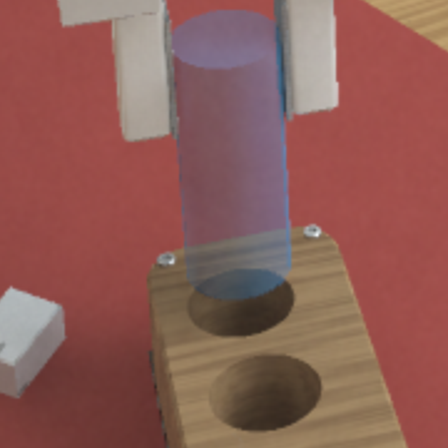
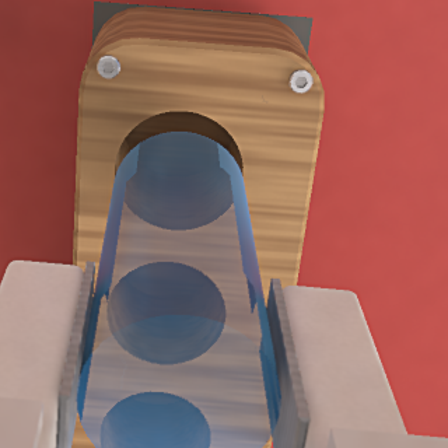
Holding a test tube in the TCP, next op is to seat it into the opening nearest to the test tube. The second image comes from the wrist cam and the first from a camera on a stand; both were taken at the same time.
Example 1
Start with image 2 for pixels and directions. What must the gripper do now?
It's lined up and straight, so slide it straight in.
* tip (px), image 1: [239, 269]
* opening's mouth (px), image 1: [241, 302]
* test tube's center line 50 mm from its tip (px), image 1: [228, 93]
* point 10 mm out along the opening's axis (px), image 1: [239, 268]
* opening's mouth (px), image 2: [178, 172]
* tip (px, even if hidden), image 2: [178, 191]
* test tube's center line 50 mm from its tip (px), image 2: [178, 336]
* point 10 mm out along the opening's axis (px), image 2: [178, 192]
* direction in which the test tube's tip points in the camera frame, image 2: [0.04, -0.41, 0.91]
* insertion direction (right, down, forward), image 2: [0.04, -0.41, 0.91]
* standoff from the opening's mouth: 10 mm
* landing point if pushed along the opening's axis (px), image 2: [178, 172]
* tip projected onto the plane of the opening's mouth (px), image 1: [241, 302]
